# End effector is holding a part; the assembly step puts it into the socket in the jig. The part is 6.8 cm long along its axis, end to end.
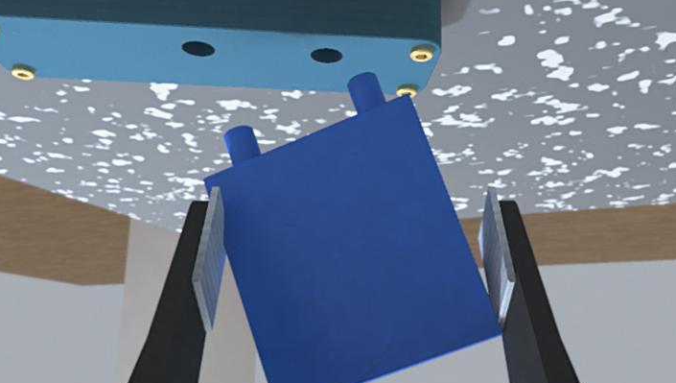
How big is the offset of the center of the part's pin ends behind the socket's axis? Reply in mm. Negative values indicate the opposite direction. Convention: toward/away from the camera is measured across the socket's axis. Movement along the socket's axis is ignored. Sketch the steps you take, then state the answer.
Leading end at (298, 105), socket at (262, 52)
Gap along the axis ≈ 17.5 mm
Pushed straight in, it lands at (300, 40)
Its miss has a component of 14.4 px toward the viewer
Scale that way ≈ 1.82 px/mm
Offset = 14.4 / 1.82 = 7.9 mm
Answer: -7.9
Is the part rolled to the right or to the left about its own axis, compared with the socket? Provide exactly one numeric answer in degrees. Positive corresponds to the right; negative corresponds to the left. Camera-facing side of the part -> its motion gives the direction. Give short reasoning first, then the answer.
Across its leading end, its midline runs from (224, 136) to (374, 72)
Matched to the socket, that would run from (217, 129) to (375, 82)
So it's rolled about 18° to the left
Answer: -18
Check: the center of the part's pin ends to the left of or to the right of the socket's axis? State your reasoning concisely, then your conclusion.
Leading end at (298, 105), socket at (262, 52)
Gap along the axis ≈ 17.5 mm
Pushed straight in, it lands at (300, 40)
Its miss has a component of 37.1 px to the right
Scale that way ≈ 3.9 px/mm
Offset = 37.1 / 3.9 = 9.5 mm
Answer: Right
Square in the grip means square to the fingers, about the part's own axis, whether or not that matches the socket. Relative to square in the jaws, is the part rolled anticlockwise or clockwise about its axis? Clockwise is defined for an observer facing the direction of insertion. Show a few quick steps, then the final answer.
Across its leading end, its midline runs from (224, 136) to (374, 72)
Square in the fingers, that would run from (219, 131) to (376, 79)
So it's rolled about 13° anticlockwise
Answer: Anticlockwise
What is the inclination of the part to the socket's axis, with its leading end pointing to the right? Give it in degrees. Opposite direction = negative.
-20
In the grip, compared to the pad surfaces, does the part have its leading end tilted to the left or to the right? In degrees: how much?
Left, 19 deg
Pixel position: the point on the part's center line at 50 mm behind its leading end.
(366, 297)
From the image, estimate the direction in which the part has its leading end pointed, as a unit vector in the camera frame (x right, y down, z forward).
[-0.33, -0.92, 0.19]
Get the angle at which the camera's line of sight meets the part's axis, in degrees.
69 deg
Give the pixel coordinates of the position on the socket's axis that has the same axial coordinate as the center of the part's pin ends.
(259, 114)
